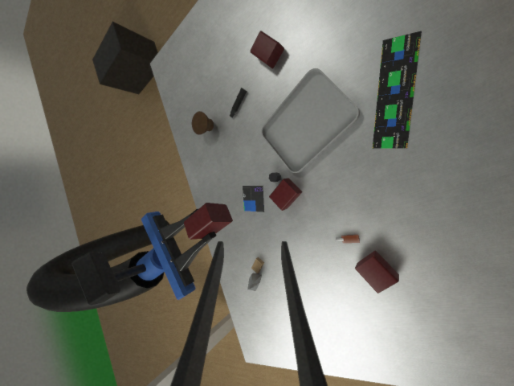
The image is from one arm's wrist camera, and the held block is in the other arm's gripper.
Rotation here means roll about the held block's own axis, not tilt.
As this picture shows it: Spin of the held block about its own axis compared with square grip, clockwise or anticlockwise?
Clockwise

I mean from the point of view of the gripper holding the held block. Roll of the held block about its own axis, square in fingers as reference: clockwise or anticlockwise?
Anticlockwise

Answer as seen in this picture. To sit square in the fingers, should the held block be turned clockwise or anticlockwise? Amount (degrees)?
11° anticlockwise
